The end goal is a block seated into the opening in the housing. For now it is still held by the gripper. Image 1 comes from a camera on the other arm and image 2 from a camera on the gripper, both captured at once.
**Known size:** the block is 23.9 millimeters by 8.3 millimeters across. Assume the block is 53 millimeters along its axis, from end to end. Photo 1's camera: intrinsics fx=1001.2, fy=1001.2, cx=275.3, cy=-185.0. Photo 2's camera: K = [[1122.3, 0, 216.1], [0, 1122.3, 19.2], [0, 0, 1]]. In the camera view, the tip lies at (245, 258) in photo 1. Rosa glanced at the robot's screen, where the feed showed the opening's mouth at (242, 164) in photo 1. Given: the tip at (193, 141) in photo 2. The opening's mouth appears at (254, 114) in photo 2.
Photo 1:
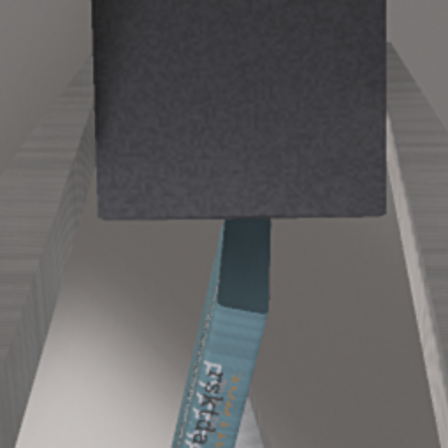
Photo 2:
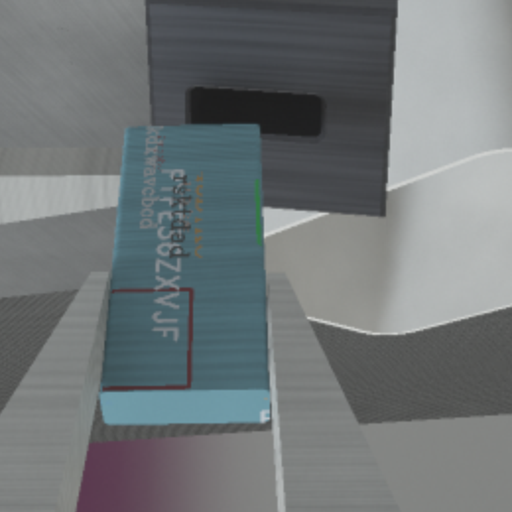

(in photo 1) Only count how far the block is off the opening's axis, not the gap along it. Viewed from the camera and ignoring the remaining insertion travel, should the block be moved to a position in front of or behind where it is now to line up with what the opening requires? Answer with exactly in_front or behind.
behind

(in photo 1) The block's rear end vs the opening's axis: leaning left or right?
left

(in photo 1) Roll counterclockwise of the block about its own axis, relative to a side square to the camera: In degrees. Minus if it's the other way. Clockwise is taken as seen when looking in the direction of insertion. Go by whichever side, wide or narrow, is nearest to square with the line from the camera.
-7

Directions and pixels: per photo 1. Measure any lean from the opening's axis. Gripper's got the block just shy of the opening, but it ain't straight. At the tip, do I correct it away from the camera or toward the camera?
Away

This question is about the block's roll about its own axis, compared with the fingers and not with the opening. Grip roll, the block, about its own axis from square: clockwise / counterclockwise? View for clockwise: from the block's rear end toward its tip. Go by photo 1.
counterclockwise
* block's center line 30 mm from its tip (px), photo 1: (211, 403)
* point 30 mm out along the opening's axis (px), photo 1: (245, 326)
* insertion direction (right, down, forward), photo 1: [-0.01, -1.00, -0.10]
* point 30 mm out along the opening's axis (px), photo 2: (230, 208)
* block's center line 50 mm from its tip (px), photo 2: (186, 390)
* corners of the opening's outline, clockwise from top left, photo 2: (188, 88), (322, 97), (320, 140), (190, 130)
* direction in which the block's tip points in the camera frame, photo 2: [0.00, -0.63, 0.78]
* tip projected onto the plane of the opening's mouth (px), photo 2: (204, 108)
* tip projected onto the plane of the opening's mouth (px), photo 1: (244, 189)

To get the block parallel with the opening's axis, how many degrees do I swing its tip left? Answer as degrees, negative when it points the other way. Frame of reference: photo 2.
-12

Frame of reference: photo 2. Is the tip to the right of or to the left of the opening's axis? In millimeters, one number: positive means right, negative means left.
-9.3

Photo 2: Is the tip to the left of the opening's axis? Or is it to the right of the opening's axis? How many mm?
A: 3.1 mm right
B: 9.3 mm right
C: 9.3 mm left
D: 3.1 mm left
C
